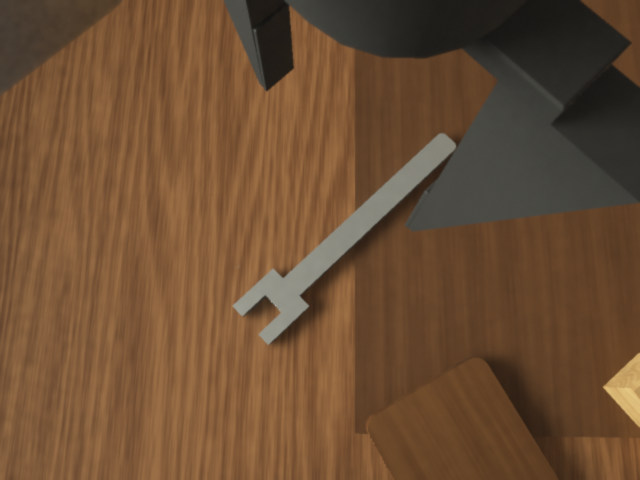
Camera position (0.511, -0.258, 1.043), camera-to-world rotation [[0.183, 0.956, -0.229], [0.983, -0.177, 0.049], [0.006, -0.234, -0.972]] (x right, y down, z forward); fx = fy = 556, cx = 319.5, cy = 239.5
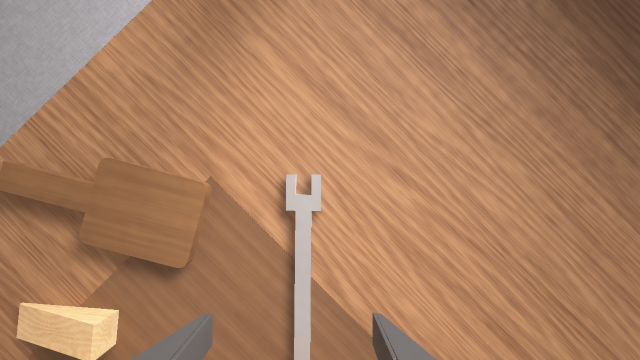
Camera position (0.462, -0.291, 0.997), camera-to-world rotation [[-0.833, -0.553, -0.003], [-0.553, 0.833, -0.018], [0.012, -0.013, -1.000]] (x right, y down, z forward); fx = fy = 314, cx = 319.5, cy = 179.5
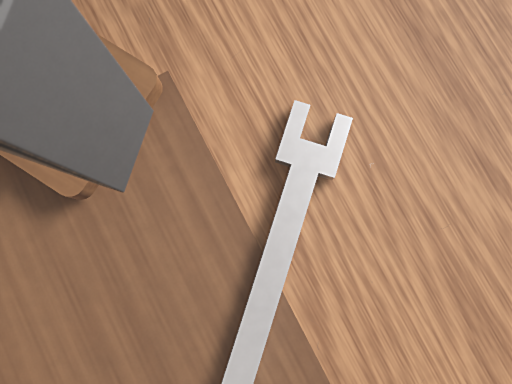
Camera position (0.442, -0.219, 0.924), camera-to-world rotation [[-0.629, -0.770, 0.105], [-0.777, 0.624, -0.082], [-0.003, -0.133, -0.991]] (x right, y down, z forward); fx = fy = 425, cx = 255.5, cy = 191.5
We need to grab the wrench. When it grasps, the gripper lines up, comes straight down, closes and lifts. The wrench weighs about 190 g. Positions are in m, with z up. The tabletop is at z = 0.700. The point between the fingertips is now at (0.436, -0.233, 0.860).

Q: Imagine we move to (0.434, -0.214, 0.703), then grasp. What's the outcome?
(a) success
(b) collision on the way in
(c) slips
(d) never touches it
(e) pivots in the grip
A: a

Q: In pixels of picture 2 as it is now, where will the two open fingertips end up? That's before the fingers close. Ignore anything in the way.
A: (258, 269) and (332, 269)

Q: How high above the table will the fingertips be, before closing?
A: 0.003 m

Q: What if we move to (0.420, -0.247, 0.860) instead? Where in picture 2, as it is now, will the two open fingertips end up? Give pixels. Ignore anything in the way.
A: (261, 322) and (419, 322)

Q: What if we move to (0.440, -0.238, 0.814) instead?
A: (237, 281) and (356, 281)

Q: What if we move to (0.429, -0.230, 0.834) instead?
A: (237, 318) and (370, 317)
